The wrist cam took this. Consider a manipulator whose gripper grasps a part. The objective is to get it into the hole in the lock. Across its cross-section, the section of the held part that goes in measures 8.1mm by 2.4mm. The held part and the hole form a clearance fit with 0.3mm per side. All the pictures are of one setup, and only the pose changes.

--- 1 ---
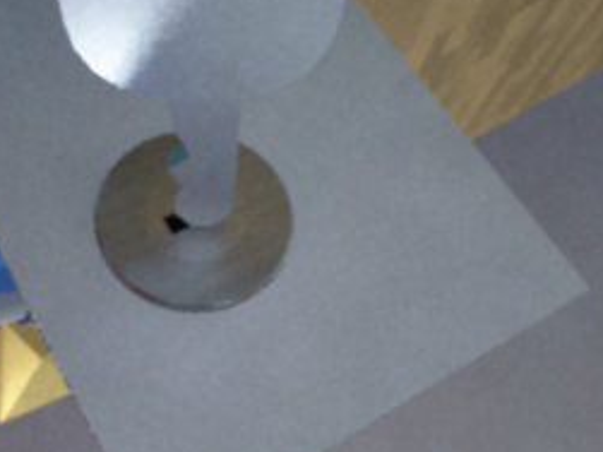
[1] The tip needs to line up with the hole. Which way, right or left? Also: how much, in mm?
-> Left, 1.0 mm
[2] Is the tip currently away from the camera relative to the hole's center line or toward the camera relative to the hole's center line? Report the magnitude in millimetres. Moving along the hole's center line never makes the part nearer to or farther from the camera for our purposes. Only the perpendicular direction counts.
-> Toward, 1.0 mm
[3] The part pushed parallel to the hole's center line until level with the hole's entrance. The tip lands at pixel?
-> [201, 221]
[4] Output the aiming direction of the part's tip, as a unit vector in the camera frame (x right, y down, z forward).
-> [0.00, 0.47, 0.88]

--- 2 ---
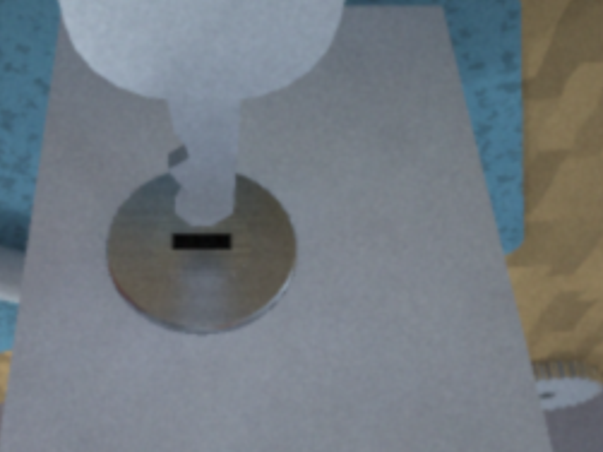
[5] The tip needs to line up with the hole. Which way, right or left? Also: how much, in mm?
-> 0.0 mm
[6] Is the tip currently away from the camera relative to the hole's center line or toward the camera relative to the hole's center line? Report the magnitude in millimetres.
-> 0.0 mm
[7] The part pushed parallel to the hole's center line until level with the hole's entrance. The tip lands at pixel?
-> [201, 241]
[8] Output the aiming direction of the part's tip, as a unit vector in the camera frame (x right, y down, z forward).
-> [0.00, 0.47, 0.88]

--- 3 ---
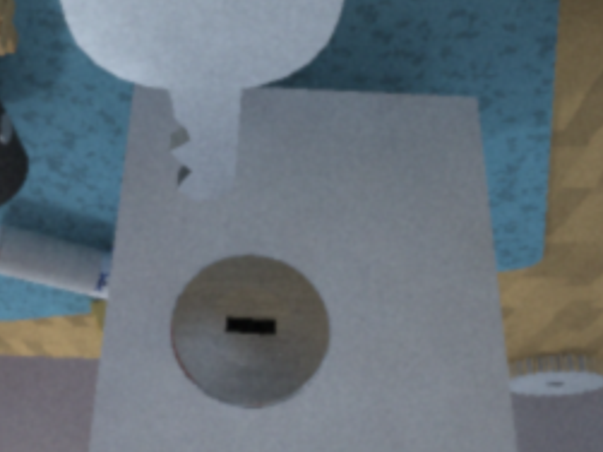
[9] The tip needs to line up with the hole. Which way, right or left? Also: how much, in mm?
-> Right, 8.7 mm
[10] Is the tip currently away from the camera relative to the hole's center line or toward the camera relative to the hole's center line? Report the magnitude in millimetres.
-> Away, 8.9 mm
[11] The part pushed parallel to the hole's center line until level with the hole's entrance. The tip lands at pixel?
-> [204, 274]
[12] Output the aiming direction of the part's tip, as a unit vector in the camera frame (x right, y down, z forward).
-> [0.01, 0.38, 0.93]

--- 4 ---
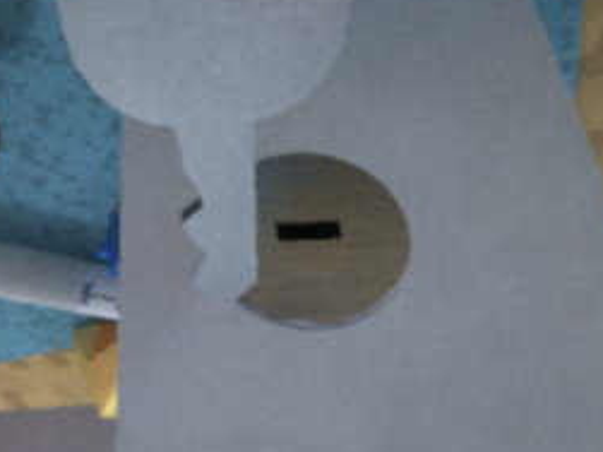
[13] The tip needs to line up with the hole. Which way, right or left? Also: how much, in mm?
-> Right, 9.3 mm
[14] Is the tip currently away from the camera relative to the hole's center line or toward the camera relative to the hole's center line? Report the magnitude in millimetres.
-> Toward, 13.0 mm
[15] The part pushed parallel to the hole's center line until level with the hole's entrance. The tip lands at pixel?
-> [222, 305]
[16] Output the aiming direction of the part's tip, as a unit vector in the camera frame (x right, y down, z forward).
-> [0.07, 0.74, 0.67]
